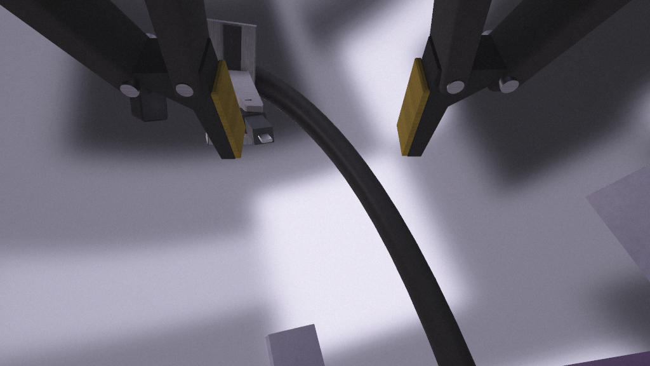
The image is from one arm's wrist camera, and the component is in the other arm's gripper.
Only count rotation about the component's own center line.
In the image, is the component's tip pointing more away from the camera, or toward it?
toward
